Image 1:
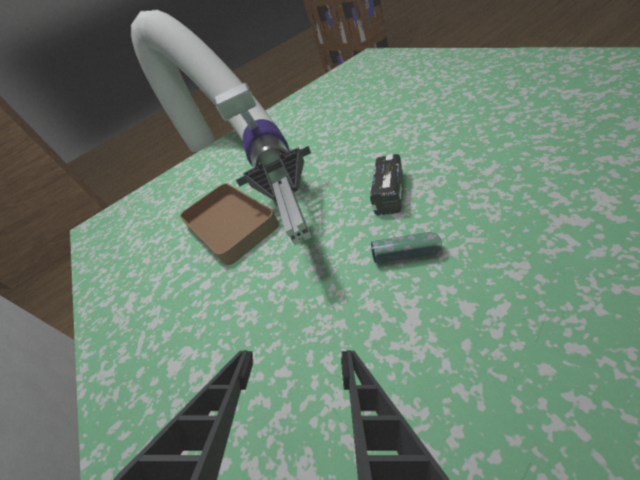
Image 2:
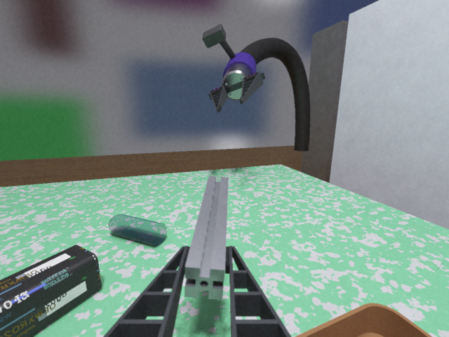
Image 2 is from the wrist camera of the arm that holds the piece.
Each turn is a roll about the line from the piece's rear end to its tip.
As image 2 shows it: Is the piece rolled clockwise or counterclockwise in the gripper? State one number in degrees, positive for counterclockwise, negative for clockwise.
-4
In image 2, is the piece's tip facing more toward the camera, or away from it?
Away
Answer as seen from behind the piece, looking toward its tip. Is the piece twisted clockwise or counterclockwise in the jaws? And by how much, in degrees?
Clockwise, 4°
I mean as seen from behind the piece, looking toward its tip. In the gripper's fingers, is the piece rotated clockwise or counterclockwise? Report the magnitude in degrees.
Clockwise, 4°
